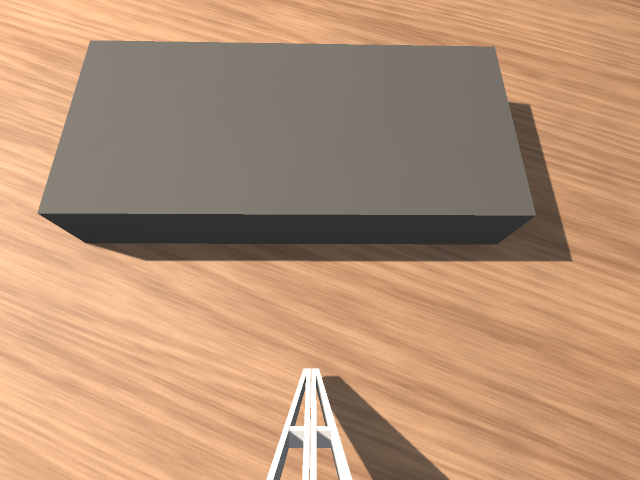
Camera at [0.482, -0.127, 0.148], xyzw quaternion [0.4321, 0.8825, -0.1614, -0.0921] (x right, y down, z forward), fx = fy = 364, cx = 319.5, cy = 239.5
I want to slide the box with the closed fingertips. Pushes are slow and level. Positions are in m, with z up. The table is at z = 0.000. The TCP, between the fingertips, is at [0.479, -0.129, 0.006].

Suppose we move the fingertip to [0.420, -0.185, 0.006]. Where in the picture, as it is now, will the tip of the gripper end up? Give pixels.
[294, 180]

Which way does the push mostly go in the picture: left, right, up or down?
up

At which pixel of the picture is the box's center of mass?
[294, 142]

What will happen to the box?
It slides along with almost no turn.
